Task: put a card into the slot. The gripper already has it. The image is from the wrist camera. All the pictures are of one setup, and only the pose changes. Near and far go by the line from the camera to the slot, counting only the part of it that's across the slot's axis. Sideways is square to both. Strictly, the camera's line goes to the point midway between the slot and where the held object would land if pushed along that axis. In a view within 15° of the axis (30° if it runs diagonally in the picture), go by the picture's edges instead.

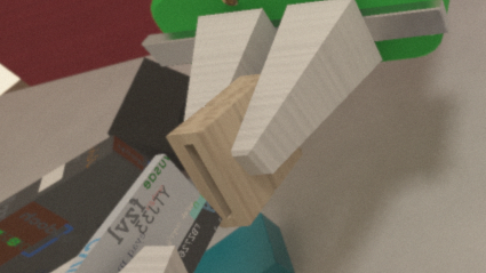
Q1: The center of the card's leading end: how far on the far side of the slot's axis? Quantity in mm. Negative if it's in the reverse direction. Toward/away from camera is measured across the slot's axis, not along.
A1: -1.8

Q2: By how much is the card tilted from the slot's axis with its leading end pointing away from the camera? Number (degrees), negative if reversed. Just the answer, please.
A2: -2

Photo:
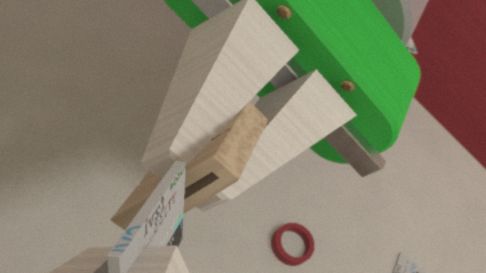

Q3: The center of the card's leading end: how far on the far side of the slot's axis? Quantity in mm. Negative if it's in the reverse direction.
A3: -2.2

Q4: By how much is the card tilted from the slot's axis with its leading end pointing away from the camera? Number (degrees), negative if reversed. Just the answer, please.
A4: 0

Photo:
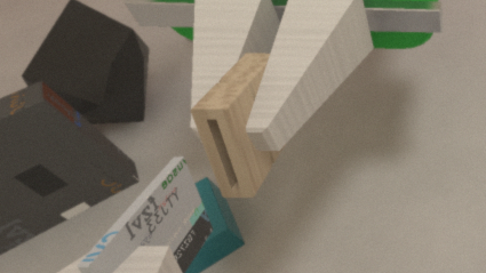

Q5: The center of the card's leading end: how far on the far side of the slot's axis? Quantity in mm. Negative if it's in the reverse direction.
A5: 0.0

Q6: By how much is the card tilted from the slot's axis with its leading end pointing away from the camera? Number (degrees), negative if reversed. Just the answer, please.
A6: 0

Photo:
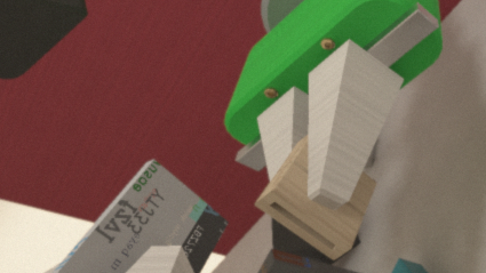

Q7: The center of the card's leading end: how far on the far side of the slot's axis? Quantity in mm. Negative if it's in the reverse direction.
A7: -13.0

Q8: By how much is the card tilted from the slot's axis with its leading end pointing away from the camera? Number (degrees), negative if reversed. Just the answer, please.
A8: 0

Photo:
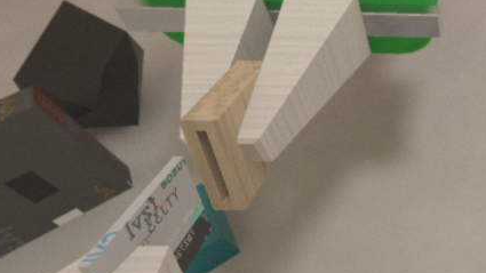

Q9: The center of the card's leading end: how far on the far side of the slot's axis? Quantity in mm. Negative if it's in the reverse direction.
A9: 0.1
